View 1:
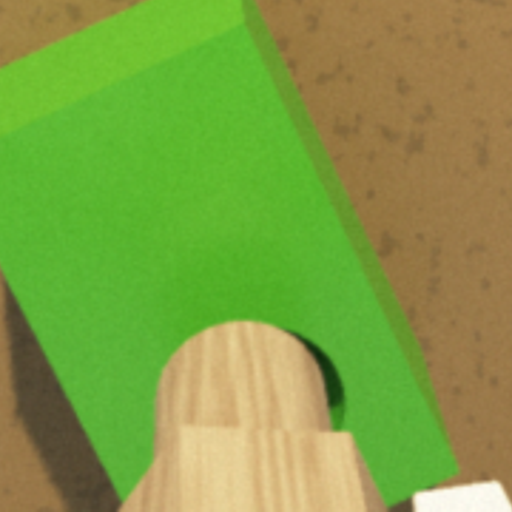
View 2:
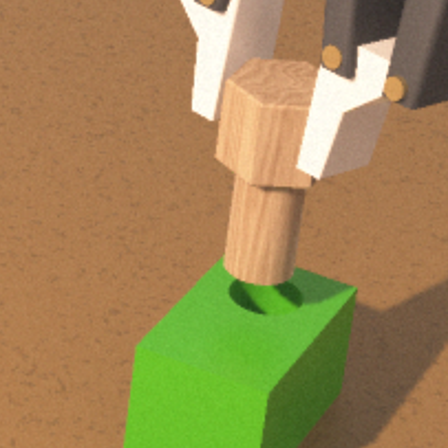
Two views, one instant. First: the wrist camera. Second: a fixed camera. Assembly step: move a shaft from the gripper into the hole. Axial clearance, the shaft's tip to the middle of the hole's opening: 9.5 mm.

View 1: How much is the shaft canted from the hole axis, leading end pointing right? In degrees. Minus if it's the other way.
0

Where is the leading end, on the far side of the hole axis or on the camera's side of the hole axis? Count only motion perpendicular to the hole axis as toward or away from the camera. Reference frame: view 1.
camera's side

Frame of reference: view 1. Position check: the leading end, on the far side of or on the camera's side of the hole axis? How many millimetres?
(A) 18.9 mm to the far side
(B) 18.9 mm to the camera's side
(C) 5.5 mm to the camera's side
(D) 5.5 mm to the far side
C
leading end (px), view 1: x=240, y=402
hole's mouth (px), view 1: x=259, y=408
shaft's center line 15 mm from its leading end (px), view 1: x=247, y=496
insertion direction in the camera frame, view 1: [-0.10, -0.14, 0.99]
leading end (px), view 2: x=258, y=266
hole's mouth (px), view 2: x=265, y=294
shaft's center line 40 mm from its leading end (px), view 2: x=284, y=90
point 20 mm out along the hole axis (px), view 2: x=278, y=209
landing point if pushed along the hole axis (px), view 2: x=253, y=306
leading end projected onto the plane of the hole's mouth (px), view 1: x=237, y=352
